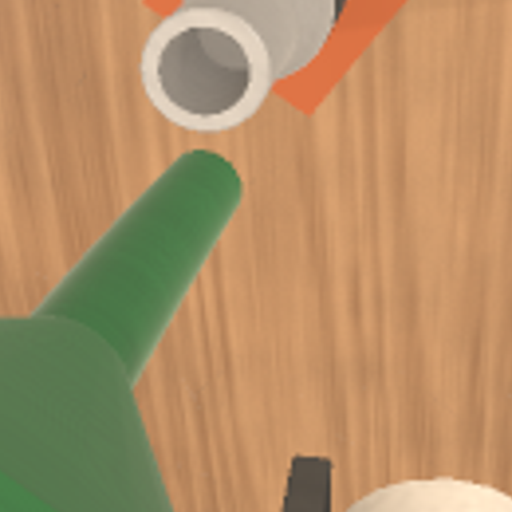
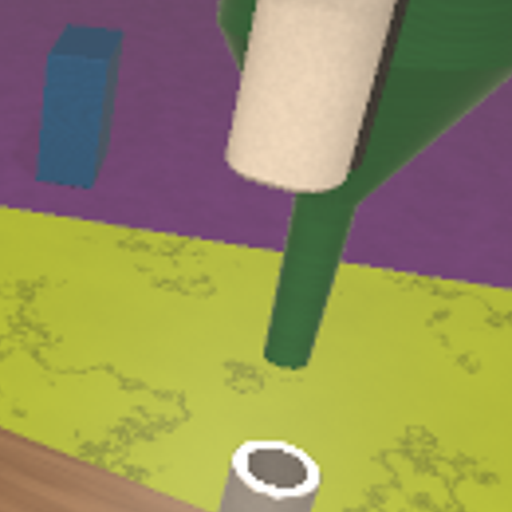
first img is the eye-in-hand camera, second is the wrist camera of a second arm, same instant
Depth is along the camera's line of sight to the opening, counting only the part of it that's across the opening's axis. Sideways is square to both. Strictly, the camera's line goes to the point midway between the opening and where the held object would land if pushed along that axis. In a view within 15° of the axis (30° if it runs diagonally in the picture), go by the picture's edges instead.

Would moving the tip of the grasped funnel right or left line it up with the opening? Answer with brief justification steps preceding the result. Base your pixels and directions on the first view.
Tip at (204, 186), opening at (203, 71)
Gap along the axis ≈ 29.9 mm
Pushed straight in, it lands at (261, 91)
Its miss has a component of 56.2 px right
Scale that way ≈ 7.95 px/mm
Offset = 56.2 / 7.95 = 7.1 mm
Final answer: Left

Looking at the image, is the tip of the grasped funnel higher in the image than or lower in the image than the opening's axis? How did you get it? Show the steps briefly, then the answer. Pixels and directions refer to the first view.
Tip at (204, 186), opening at (203, 71)
Gap along the axis ≈ 29.9 mm
Pushed straight in, it lands at (261, 91)
Its miss has a component of 21.9 px down in the image
Scale that way ≈ 7.6 px/mm
Offset = 21.9 / 7.6 = 2.9 mm
Final answer: Lower

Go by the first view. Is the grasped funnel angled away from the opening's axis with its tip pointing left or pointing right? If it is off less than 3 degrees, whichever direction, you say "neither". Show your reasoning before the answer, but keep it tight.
Tip at (204, 186)
30 mm back along its center line: (65, 375)
If it were straight, that would be at (106, 365)
The difference has a component of 44.8 px left
At about 13.16 px/mm, that's 44.8 / 13.16 = 3.4 mm
Its rear end leans asin(3.4 / 30) = 7° that way, so its tip points right
Final answer: Right

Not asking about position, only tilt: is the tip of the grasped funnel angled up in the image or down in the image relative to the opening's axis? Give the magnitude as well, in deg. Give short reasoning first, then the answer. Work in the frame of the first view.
Tip at (204, 186)
30 mm back along its center line: (65, 375)
If it were straight, that would be at (106, 365)
The difference has a component of 12.3 px down in the image
At about 12.21 px/mm, that's 12.3 / 12.21 = 1.0 mm
Its rear end leans asin(1.0 / 30) = 2° that way, so its tip points up in the image
Final answer: 2 degrees up
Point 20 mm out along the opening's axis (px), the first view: (158, 126)
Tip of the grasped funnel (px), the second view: (285, 358)
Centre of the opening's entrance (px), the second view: (276, 467)
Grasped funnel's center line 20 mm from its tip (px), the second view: (312, 252)
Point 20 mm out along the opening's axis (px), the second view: (300, 386)
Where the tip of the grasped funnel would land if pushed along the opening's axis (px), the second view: (250, 483)
